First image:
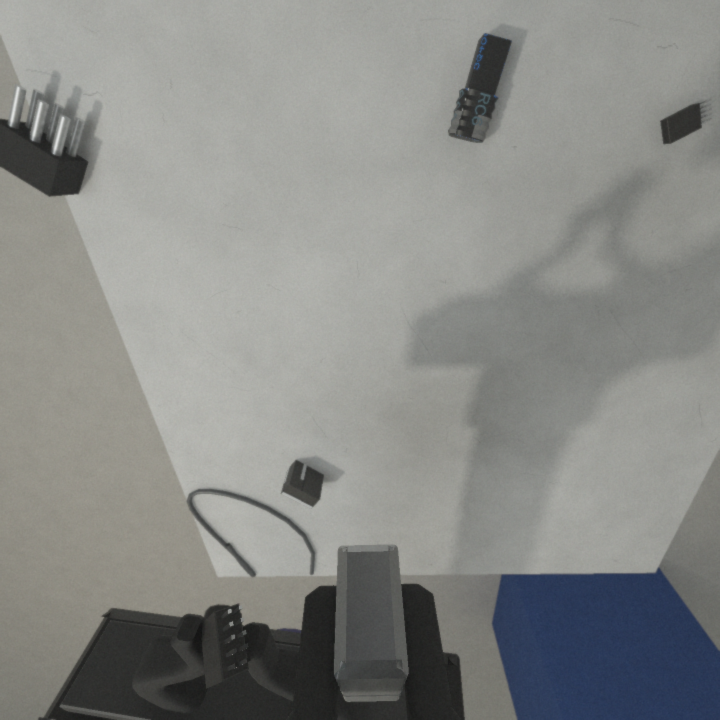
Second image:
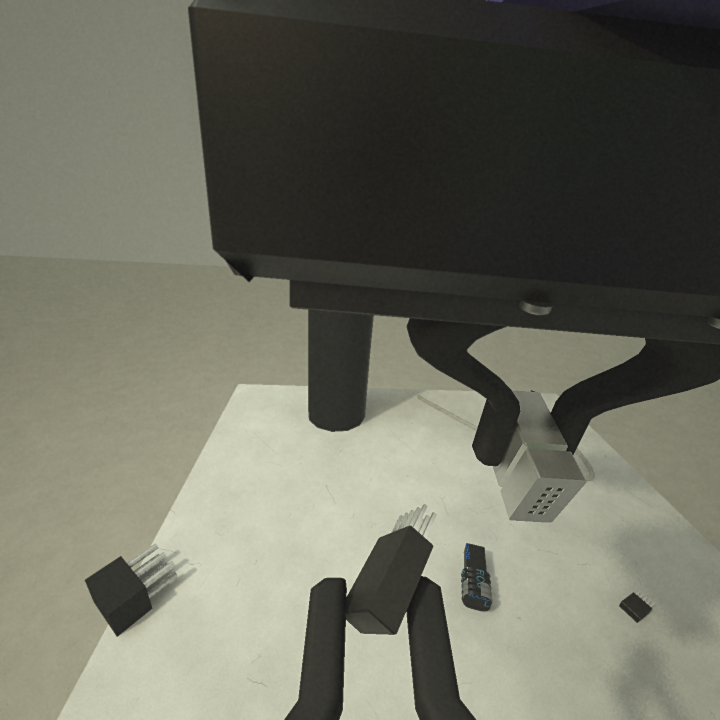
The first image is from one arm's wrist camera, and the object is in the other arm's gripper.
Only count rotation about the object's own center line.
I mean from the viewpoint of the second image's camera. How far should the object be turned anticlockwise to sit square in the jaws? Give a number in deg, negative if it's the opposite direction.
30.8
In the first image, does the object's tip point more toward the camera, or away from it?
Toward
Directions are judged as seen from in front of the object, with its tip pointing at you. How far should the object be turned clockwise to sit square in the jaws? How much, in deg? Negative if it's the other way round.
30.8
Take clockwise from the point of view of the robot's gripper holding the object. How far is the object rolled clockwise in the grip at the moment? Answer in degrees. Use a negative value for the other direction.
30.8
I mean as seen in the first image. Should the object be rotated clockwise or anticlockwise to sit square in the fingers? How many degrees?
30.8 degrees clockwise
